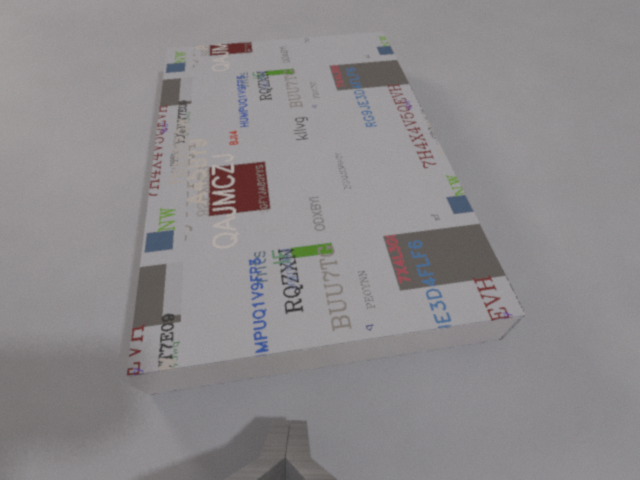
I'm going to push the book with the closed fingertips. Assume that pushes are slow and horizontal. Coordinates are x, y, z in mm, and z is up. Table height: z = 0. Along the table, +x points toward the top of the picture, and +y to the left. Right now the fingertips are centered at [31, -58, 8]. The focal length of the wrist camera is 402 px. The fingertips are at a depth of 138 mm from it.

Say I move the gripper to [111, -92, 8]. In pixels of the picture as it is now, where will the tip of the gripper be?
[371, 251]

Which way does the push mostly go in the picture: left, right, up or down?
up

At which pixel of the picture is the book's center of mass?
[298, 162]

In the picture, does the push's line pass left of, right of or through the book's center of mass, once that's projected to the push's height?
Right of it

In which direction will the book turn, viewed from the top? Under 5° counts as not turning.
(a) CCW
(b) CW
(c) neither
a

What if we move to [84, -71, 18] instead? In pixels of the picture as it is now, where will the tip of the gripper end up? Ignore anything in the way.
[327, 293]
